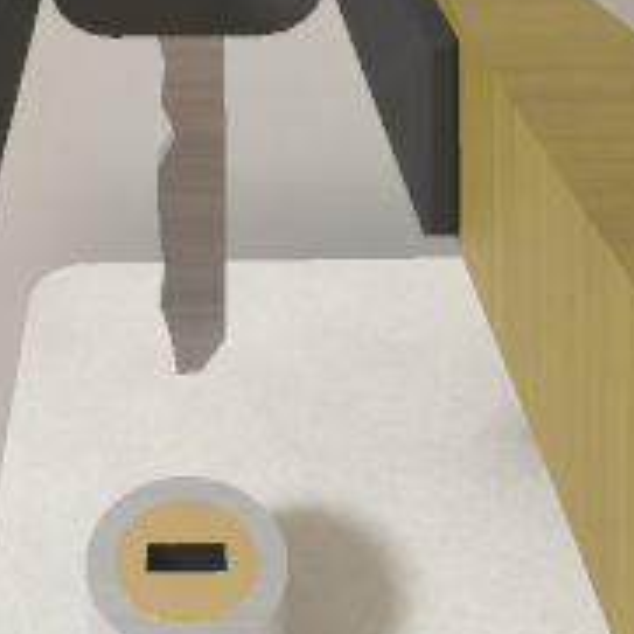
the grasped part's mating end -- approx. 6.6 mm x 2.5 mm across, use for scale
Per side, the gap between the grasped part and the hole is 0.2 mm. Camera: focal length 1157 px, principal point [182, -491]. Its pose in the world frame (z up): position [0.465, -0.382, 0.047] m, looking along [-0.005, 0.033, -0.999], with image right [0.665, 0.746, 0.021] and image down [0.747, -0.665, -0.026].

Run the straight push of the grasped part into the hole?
Yes. It's lined up and straight, so slide it straight in.
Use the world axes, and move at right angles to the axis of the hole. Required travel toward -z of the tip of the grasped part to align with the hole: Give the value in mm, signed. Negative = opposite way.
-0.4
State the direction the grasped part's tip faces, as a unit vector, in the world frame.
[0.75, -0.66, 0.00]
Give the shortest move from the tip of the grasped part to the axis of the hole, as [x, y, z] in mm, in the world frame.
[-0.1, -0.2, 0.4]
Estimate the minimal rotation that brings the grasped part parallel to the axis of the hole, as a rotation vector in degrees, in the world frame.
[0, 0, 0]
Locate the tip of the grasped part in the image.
[188, 363]
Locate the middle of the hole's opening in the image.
[186, 558]
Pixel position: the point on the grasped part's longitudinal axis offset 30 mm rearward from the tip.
[186, 22]
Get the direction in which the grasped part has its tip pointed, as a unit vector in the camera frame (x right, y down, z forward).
[0.00, 1.00, -0.03]
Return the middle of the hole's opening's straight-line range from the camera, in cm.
13.7 cm
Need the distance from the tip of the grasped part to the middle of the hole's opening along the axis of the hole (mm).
16.5 mm
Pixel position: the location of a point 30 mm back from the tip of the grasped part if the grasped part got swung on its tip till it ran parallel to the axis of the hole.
[186, 22]
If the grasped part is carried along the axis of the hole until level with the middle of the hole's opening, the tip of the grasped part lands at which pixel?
[188, 554]
